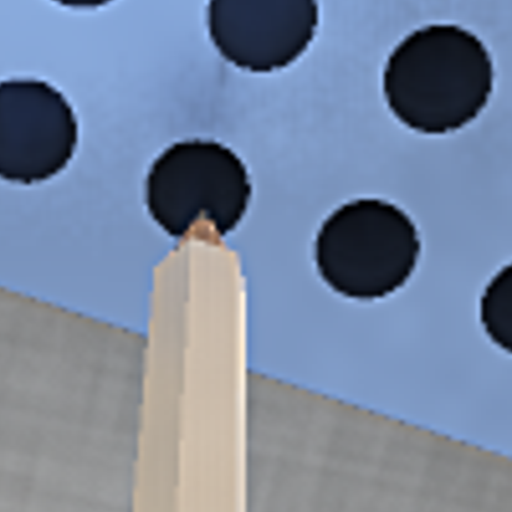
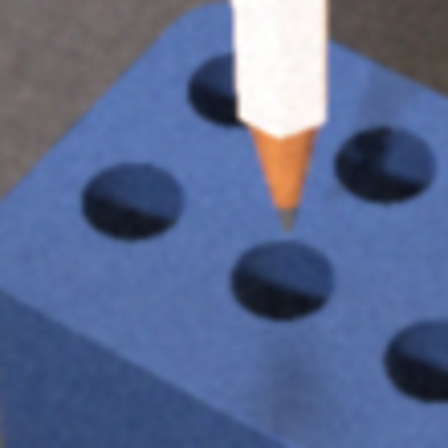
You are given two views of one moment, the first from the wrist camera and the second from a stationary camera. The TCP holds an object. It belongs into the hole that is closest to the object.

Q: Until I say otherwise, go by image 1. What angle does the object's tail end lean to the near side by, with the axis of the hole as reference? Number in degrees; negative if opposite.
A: 0
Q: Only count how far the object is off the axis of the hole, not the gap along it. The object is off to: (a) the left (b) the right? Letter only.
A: b
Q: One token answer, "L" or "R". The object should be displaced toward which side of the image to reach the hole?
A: L
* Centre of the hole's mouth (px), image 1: (197, 191)
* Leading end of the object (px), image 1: (203, 217)
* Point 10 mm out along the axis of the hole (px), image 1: (196, 221)
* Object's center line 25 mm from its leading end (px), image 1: (199, 301)
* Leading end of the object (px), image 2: (287, 228)
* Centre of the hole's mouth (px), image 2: (282, 280)
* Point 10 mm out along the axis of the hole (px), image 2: (281, 221)
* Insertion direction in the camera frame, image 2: [-0.02, 0.54, 0.84]
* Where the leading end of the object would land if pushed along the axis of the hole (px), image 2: (289, 280)
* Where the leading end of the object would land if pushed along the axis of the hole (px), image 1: (203, 190)
